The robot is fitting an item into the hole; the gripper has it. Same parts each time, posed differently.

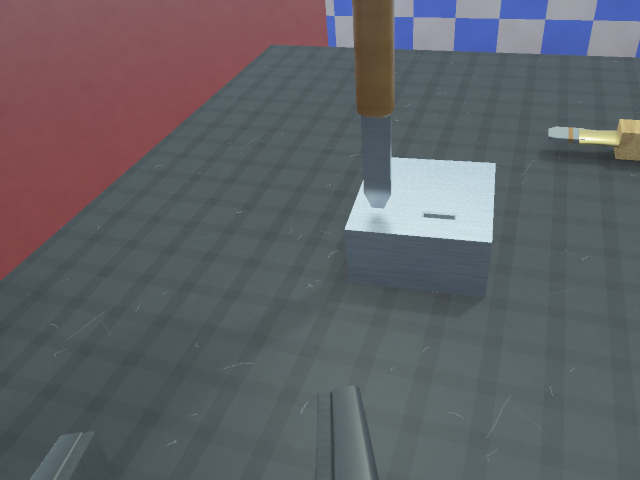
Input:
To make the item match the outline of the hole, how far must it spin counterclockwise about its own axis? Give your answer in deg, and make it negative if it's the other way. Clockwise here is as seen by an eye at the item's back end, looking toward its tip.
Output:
0
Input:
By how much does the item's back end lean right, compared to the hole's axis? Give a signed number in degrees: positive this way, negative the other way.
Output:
0
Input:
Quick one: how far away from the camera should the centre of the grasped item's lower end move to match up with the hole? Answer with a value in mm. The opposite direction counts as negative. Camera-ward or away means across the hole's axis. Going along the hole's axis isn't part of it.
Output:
-2
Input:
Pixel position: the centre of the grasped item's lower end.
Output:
(378, 207)
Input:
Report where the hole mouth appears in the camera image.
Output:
(439, 215)
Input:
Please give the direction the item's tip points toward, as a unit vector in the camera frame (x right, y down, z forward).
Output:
[0.08, 0.80, 0.59]
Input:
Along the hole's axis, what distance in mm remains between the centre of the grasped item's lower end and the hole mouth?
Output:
3 mm

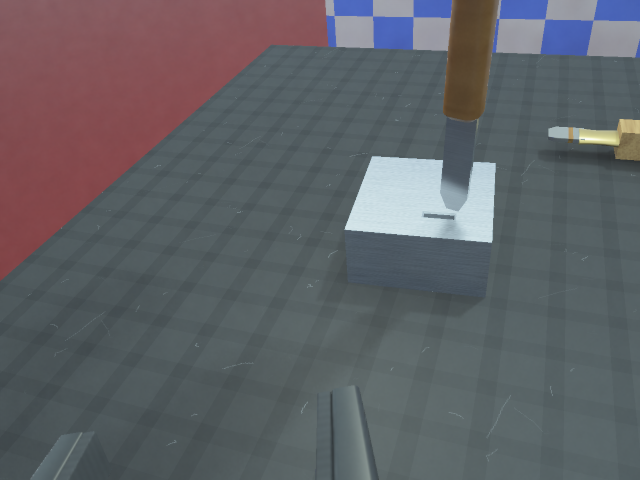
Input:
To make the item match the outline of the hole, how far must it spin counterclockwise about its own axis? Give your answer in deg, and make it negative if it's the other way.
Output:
17
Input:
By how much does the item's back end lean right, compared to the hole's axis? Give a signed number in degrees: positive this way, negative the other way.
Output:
2
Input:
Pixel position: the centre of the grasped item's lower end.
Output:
(452, 209)
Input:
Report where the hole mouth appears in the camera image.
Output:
(439, 215)
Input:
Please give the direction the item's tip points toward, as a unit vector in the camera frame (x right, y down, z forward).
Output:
[0.06, 0.76, 0.65]
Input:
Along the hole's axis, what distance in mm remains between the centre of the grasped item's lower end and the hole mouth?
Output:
4 mm

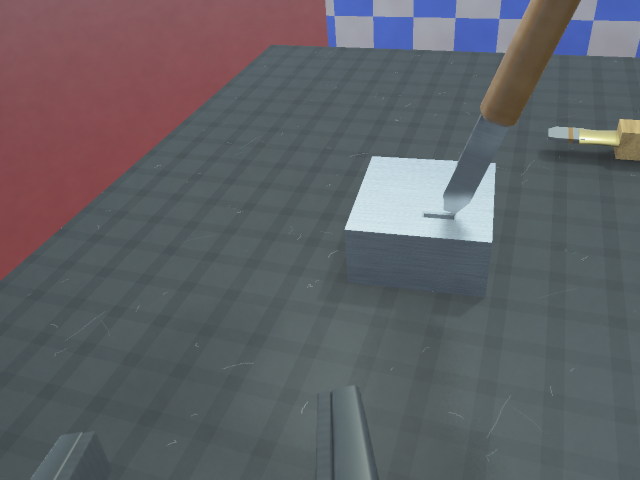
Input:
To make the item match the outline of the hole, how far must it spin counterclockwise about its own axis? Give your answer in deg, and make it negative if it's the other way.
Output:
-5
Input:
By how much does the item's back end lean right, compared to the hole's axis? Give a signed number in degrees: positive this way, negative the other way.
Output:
20
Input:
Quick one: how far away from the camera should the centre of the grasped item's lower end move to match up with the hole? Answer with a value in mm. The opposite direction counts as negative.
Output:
0
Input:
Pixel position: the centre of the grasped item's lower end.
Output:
(449, 211)
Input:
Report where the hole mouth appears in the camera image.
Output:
(439, 215)
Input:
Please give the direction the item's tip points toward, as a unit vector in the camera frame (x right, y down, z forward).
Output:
[-0.27, 0.76, 0.59]
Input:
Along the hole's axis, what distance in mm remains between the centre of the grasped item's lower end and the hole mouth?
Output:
3 mm

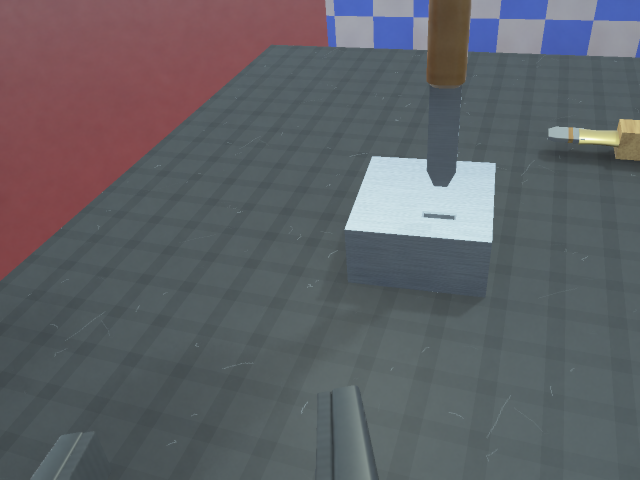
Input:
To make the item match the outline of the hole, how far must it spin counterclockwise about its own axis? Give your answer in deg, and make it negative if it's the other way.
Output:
0
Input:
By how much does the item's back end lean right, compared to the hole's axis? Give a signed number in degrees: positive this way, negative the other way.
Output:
0
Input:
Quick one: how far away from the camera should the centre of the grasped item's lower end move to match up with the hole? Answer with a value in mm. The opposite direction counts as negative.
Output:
0
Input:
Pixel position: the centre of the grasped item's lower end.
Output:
(440, 185)
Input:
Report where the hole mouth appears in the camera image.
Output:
(439, 215)
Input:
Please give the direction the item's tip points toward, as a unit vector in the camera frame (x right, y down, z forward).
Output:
[0.08, 0.80, 0.59]
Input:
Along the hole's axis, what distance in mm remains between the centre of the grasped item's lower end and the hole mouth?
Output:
16 mm

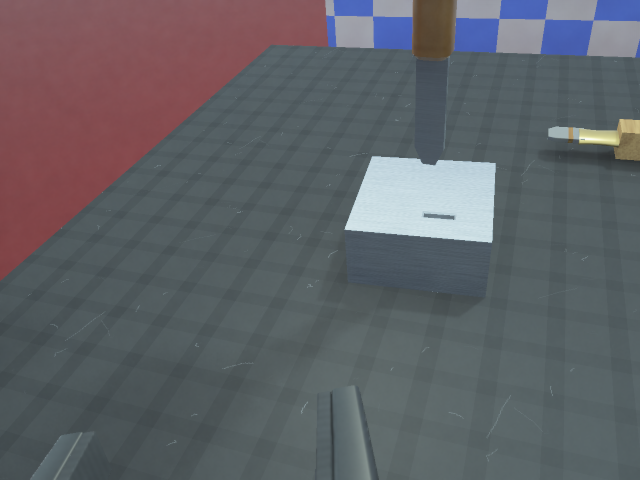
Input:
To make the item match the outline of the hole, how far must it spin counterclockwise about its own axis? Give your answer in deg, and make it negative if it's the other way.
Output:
10
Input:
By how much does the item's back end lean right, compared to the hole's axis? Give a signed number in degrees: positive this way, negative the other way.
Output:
0
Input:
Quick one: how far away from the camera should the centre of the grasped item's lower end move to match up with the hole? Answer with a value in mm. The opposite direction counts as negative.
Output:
0
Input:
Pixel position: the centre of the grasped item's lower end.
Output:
(428, 163)
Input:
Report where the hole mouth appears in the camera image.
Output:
(439, 215)
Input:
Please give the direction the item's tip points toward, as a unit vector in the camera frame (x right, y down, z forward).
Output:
[0.08, 0.80, 0.59]
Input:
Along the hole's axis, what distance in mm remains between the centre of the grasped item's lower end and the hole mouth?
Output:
27 mm

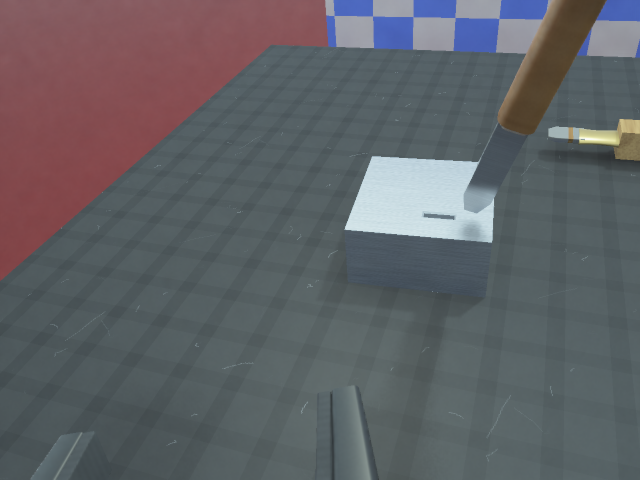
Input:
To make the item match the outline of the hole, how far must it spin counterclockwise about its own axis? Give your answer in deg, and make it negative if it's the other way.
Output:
1
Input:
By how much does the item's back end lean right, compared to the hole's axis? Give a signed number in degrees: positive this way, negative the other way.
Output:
16
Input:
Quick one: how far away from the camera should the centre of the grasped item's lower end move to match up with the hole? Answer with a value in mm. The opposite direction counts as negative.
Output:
0
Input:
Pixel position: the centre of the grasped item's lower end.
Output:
(470, 210)
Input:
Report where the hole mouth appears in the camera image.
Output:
(439, 215)
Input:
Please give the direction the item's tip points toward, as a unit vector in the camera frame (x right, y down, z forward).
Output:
[-0.17, 0.67, 0.73]
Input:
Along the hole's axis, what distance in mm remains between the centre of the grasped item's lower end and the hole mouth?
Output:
4 mm

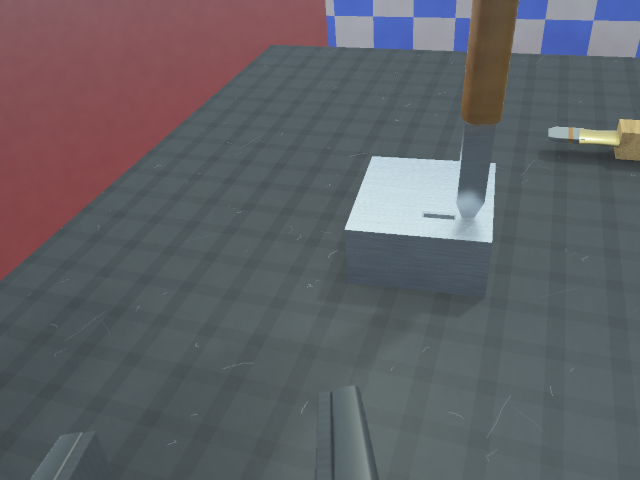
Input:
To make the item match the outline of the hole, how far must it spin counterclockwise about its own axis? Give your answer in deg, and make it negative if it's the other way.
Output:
-16
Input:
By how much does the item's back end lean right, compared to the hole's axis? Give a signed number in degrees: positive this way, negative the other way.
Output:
2
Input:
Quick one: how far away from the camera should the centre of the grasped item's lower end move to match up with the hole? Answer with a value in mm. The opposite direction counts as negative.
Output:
1
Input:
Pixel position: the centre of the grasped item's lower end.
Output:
(468, 216)
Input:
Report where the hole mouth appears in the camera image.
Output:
(439, 215)
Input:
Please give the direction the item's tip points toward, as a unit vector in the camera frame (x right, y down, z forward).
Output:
[0.05, 0.80, 0.60]
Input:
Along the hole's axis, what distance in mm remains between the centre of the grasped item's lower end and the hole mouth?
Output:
0 mm
